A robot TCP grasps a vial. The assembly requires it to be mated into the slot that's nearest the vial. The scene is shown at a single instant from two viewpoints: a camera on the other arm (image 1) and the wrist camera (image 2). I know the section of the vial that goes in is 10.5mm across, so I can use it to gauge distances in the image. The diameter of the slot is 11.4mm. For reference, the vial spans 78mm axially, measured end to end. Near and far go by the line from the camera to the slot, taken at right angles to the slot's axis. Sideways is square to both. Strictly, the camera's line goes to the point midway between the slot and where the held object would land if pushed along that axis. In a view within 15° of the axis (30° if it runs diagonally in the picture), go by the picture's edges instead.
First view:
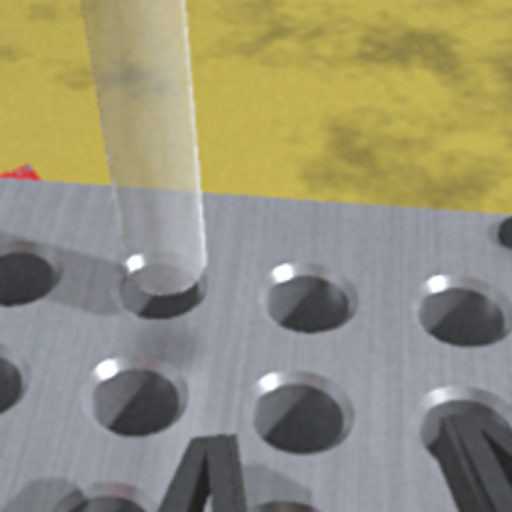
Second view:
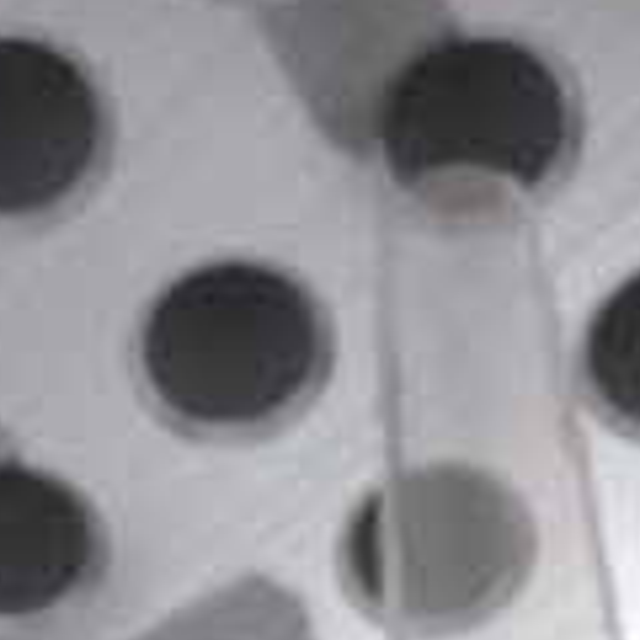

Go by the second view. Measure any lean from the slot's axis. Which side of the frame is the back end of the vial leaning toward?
Left

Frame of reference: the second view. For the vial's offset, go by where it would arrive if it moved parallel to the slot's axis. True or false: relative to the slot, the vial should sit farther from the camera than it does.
False

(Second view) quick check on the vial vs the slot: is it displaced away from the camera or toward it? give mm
away from the camera, 3.1 mm

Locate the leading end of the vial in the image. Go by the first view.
(166, 268)

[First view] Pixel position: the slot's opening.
(158, 284)

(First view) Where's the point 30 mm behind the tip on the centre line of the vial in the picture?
(141, 73)

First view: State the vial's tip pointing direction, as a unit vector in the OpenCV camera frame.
[0.11, 0.59, 0.80]

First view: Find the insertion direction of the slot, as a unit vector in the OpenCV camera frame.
[0.04, 0.64, 0.76]

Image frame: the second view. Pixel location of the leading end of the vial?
(457, 242)

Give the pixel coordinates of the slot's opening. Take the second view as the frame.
(476, 133)

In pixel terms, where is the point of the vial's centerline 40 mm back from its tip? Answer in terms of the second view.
(493, 547)

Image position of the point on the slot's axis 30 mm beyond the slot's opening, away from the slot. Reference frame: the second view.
(560, 321)

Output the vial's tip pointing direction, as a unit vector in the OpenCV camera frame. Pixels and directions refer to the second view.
[0.10, -0.54, 0.83]

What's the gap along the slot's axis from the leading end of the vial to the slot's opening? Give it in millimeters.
7.2 mm

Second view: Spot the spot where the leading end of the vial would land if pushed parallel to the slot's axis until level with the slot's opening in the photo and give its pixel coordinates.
(441, 201)

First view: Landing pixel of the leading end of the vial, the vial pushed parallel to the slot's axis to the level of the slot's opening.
(167, 307)
